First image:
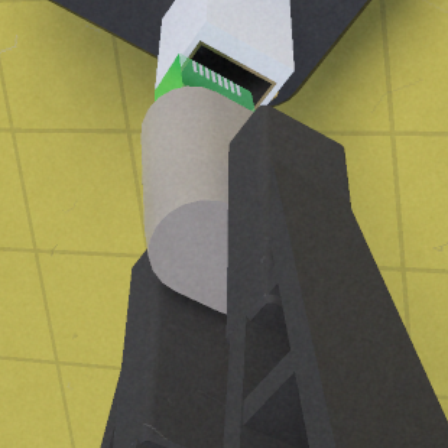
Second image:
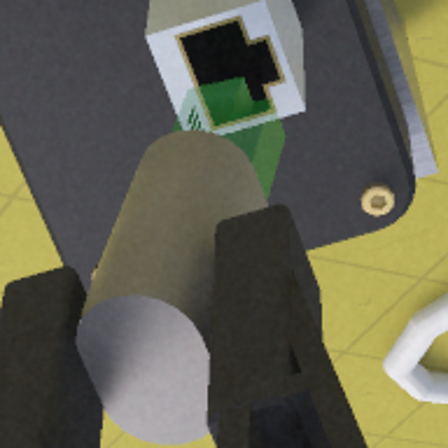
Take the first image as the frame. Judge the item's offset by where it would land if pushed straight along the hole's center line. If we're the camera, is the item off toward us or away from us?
toward us

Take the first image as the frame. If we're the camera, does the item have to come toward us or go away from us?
away from us

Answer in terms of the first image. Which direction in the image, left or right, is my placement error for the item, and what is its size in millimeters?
Left, 2.9 mm

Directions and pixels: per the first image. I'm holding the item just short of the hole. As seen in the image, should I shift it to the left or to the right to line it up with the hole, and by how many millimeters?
To the right, 2.9 mm

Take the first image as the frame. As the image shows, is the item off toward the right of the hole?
No

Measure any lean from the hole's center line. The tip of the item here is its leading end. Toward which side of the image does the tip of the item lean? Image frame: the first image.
Left

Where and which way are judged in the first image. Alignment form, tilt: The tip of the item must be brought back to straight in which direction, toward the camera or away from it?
The tip must be brought back 9° toward the camera.
